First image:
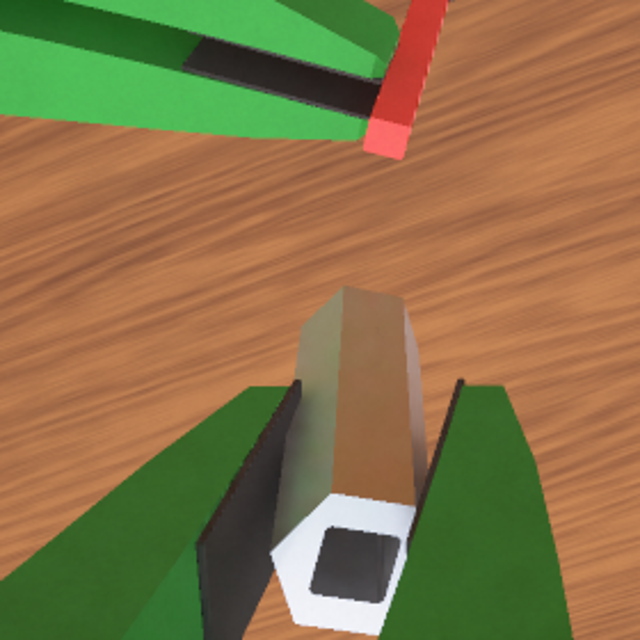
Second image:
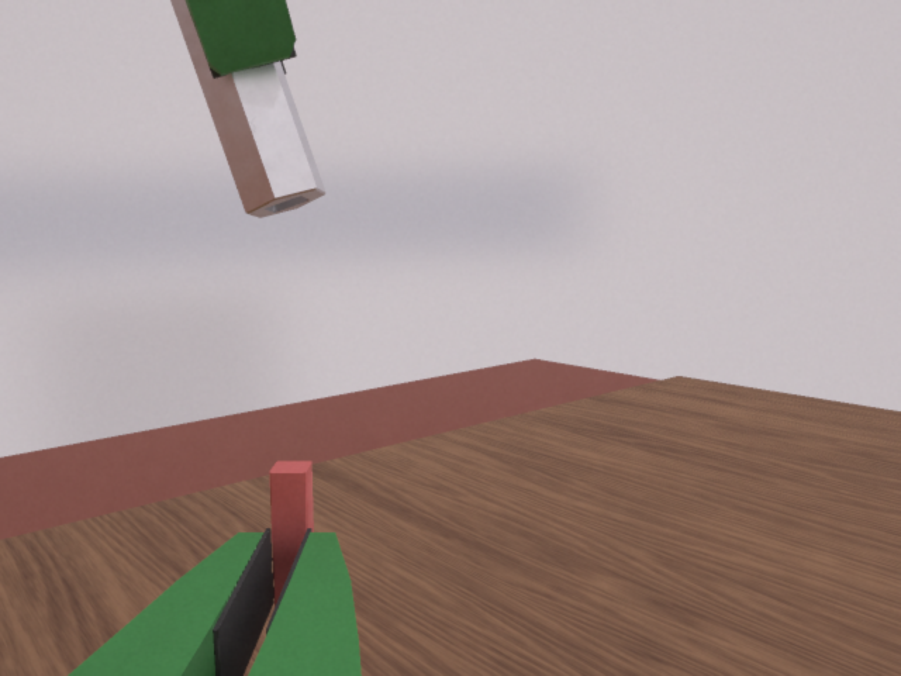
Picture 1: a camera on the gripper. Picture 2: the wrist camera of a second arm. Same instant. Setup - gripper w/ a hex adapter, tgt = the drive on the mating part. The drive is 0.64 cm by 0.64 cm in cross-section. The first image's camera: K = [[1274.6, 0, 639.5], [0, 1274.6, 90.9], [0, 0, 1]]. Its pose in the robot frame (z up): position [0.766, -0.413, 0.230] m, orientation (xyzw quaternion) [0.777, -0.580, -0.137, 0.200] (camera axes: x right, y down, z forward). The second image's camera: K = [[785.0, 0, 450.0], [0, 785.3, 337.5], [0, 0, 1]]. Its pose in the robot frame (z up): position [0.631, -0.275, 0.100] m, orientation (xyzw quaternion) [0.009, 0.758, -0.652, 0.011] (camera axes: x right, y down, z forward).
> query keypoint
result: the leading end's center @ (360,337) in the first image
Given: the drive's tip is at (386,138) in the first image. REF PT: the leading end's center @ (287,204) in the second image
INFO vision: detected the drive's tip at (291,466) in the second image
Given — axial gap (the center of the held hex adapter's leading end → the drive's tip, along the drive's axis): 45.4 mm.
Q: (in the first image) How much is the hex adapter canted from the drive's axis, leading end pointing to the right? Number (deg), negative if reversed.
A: -5
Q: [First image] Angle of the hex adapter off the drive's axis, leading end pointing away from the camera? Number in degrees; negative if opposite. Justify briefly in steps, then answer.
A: Leading end at (360,337)
30 mm back along its center line: (357,455)
If it were straight, that would be at (306,527)
The difference has a component of 68.0 px nearer to the camera
At about 6.87 px/mm, that's 68.0 / 6.87 = 9.9 mm
Its back end leans asin(9.9 / 30) = 19° that way, so its leading end points further from the camera
=> 19
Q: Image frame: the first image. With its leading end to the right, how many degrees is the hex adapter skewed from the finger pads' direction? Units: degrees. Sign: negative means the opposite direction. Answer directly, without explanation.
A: -11
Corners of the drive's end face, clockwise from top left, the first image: (370,116), (410,127), (402,160), (362,150)
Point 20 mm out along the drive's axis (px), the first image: (362,212)
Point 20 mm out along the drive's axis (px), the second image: (287,354)
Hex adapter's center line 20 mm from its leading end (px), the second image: (248,92)
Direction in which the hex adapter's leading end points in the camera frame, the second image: [0.33, 0.94, 0.04]
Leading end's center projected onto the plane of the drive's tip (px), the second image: (295,458)
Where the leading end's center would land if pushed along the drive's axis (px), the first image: (415,145)
